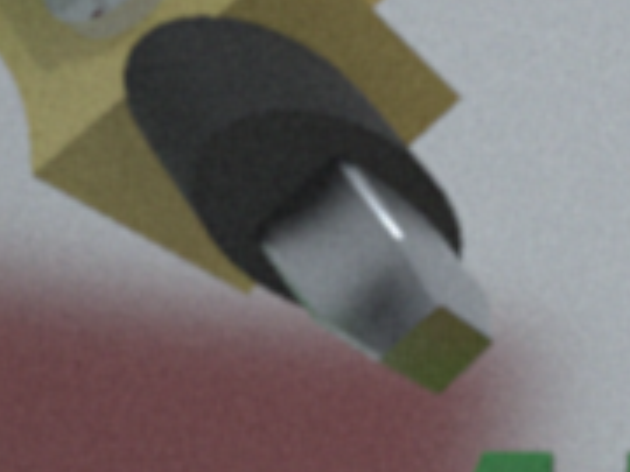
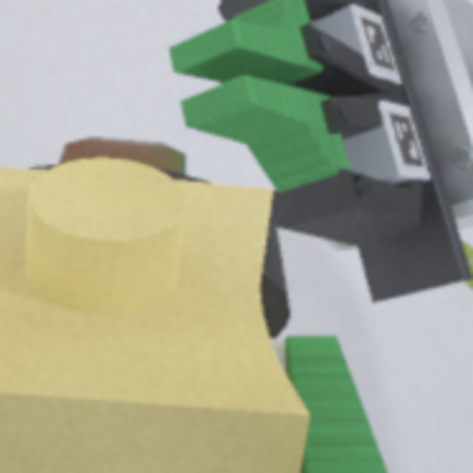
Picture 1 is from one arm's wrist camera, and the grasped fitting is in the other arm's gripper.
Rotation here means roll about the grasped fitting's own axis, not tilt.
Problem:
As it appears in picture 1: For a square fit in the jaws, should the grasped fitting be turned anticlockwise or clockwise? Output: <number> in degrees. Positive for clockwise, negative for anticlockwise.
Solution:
6
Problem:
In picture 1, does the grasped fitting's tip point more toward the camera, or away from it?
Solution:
Toward
